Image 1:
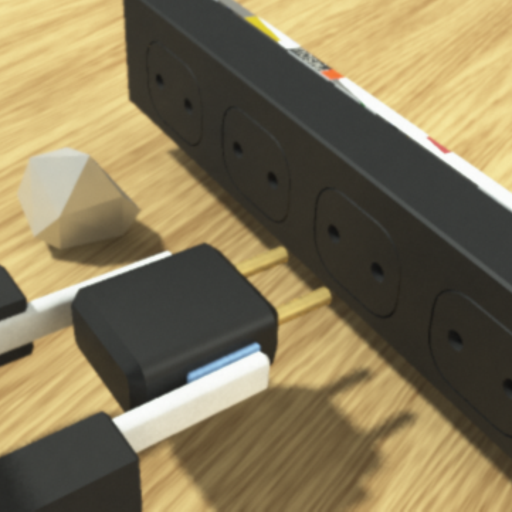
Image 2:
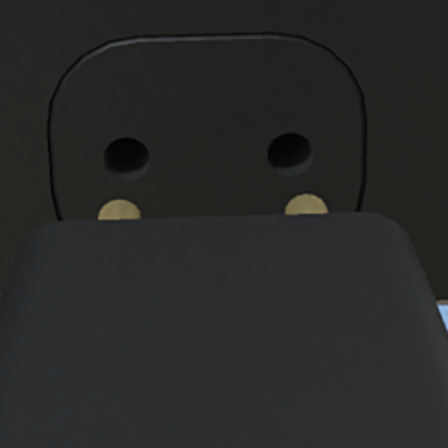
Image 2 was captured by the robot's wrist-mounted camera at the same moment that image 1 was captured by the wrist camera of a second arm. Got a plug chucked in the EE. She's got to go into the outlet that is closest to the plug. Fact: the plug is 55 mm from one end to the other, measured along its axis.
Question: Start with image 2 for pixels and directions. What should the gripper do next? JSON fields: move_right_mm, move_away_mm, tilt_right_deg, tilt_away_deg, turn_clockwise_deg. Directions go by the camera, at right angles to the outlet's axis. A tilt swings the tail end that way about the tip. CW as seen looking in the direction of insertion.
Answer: {"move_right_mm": -0.3, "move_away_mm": 0.1, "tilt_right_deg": 0, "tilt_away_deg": 0, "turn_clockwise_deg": 0}
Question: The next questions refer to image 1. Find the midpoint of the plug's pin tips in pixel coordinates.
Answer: (305, 273)
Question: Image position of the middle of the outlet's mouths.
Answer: (355, 252)
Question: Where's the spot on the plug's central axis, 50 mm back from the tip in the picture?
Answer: (121, 350)
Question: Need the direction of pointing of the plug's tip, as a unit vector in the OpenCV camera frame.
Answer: [0.77, -0.28, 0.58]
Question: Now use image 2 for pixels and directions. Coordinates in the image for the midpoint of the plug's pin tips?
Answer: (213, 214)
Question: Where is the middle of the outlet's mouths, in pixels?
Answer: (208, 156)
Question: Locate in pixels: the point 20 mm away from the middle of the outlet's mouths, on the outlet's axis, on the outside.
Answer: (211, 233)
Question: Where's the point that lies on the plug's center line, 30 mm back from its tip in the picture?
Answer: (217, 381)
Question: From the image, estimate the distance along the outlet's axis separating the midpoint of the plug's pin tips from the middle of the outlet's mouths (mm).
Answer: 16 mm
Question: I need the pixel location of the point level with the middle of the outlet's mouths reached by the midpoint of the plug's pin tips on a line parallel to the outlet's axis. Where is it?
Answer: (210, 155)
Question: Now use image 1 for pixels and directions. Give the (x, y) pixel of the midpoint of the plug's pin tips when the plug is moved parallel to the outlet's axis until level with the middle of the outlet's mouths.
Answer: (355, 252)
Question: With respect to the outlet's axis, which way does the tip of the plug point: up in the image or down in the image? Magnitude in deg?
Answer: 0°
